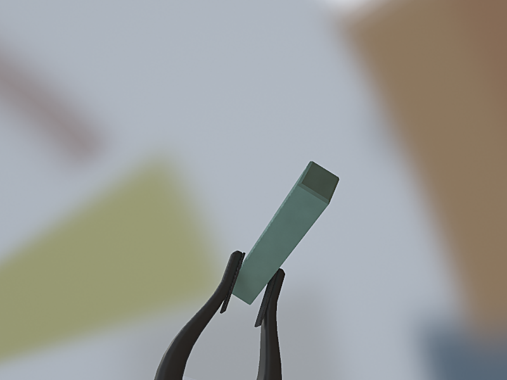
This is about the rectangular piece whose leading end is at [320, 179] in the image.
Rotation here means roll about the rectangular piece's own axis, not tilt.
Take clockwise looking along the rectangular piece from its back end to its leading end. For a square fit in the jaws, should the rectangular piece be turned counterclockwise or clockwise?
Clockwise
